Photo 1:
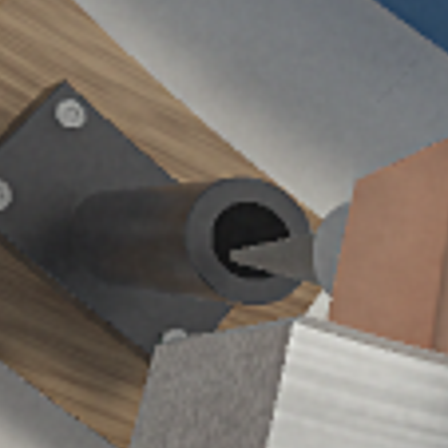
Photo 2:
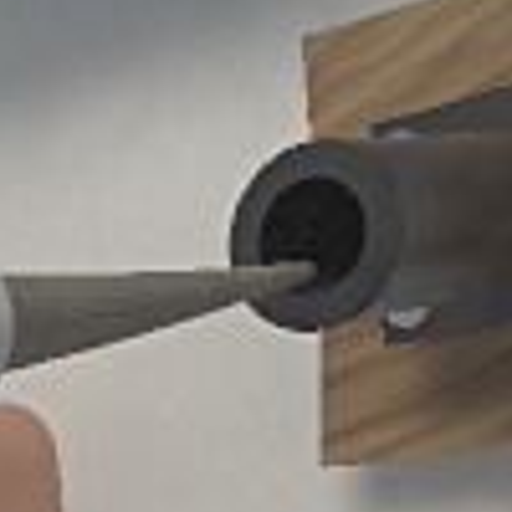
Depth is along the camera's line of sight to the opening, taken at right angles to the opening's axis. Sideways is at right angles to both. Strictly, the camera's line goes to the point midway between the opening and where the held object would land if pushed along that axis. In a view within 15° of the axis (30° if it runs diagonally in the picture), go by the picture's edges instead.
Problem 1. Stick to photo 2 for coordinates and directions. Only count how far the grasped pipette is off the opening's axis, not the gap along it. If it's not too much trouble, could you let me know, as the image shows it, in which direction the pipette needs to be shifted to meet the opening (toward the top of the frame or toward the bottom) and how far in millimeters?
Toward the top of the frame, 3.8 mm

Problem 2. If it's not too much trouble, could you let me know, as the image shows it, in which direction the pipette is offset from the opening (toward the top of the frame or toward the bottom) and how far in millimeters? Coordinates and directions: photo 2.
Toward the bottom of the frame, 3.8 mm

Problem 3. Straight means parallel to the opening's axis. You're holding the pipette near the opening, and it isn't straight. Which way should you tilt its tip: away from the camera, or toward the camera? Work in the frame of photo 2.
away

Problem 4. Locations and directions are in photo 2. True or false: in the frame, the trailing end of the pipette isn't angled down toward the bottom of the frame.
False

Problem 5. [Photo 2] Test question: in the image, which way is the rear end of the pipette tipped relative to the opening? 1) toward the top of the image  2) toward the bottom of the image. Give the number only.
2
